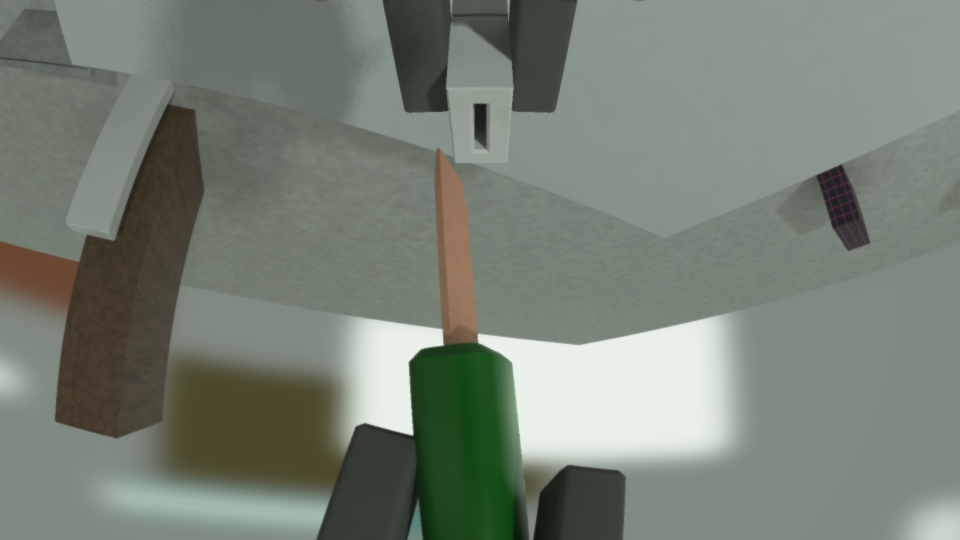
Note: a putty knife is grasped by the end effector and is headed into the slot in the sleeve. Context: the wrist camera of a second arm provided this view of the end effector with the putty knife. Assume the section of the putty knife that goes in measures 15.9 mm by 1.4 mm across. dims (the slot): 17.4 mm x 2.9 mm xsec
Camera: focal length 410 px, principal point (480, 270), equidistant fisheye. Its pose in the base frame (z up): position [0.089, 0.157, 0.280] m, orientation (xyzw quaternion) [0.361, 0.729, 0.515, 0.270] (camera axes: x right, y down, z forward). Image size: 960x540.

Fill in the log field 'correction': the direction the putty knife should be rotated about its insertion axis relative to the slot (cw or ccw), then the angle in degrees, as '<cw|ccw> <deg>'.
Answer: cw 17
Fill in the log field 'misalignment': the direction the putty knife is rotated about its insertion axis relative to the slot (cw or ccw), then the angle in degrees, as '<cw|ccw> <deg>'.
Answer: ccw 17
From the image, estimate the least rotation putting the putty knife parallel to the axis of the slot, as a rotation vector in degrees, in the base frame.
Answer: [3, 4, 0]
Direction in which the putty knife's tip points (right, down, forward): [-0.09, -0.93, 0.35]
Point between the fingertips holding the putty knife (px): (487, 466)
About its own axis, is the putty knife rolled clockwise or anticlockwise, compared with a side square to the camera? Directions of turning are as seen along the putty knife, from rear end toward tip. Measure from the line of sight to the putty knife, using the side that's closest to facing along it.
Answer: Anticlockwise
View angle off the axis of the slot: 52 degrees
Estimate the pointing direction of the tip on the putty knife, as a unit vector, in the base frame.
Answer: [0.09, -0.07, -0.99]
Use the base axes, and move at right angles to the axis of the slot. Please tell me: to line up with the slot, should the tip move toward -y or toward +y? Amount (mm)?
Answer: +y, 5.0 mm
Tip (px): (449, 165)
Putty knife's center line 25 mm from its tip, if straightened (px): (446, 273)
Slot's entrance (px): (480, 130)
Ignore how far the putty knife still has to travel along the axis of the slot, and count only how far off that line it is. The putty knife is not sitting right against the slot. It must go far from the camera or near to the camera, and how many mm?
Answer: Near to the camera, by 1.0 mm.
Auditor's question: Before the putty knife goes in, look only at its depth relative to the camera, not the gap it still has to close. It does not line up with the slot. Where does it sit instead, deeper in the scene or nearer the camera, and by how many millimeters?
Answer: Deeper in the scene, 1.0 mm
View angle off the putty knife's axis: 55 degrees
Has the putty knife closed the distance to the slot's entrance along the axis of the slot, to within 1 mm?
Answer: No
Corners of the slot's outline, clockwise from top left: (473, 105), (486, 105), (486, 151), (474, 151)
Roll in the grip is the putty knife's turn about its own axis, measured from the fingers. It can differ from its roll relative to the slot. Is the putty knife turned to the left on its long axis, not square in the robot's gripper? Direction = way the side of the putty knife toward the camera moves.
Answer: Yes
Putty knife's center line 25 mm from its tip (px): (457, 271)
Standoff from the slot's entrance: 9.4 mm
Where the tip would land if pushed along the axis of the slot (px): (451, 132)
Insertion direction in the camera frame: [0.00, -0.95, 0.32]
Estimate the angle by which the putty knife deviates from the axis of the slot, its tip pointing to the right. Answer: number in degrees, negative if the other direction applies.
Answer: -5
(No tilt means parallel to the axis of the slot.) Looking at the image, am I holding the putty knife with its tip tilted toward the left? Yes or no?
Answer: Yes
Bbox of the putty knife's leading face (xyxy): [436, 147, 461, 181]
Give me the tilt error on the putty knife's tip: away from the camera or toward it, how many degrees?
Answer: Away from the camera, 2°
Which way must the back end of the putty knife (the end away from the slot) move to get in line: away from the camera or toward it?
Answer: Away from the camera
